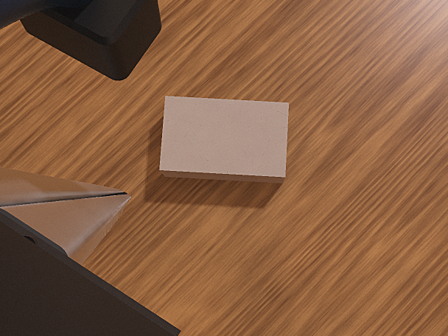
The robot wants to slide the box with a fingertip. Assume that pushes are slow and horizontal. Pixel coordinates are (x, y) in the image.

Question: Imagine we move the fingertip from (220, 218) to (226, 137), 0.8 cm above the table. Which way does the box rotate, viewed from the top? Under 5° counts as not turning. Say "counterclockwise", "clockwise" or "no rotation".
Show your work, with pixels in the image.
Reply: In the image, it goes mostly up.
The center of mass is at (225, 140).
The push's line passes through the center of mass.
Pushing up, through the center of mass, slides it with almost no turn.
Answer: no rotation
